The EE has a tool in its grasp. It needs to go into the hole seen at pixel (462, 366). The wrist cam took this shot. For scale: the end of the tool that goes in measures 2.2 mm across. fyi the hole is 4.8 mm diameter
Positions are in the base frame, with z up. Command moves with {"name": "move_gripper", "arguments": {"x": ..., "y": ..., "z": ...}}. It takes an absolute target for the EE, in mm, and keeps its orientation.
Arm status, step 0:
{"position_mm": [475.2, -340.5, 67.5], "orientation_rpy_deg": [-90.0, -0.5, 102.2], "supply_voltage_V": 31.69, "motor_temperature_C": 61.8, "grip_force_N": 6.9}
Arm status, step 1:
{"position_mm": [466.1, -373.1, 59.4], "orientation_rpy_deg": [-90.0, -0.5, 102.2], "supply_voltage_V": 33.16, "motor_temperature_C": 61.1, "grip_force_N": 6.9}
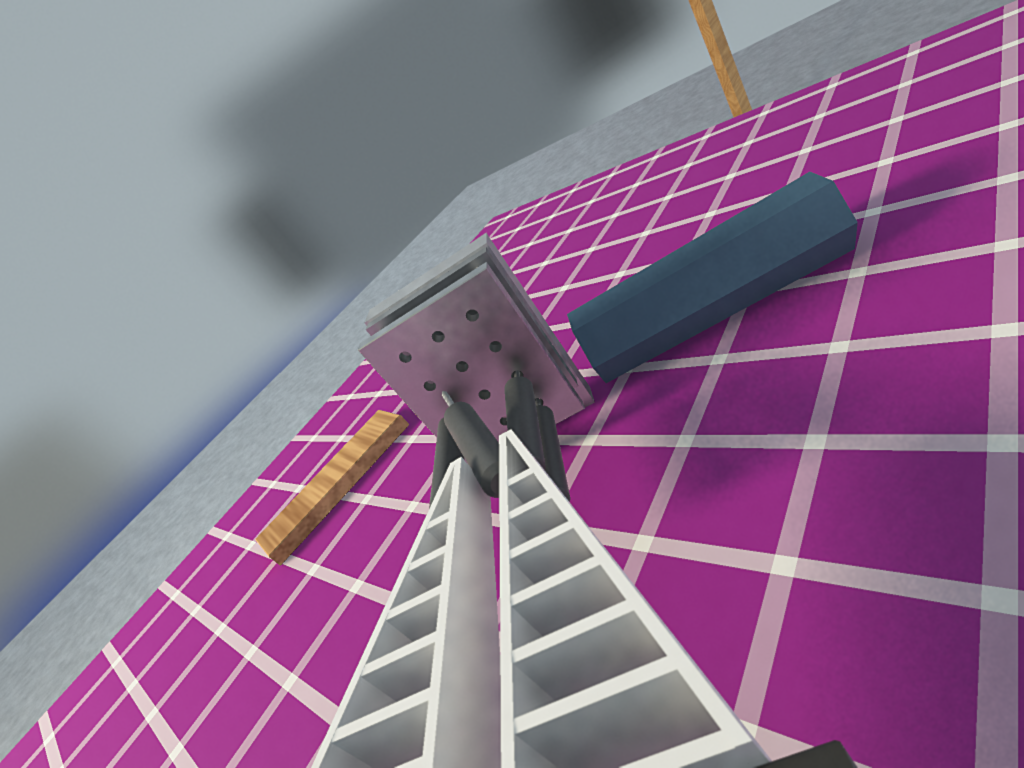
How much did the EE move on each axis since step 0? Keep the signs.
[-9.1, -32.6, -8.1]
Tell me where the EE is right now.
[466.1, -373.1, 59.4]
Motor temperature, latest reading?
61.1 C
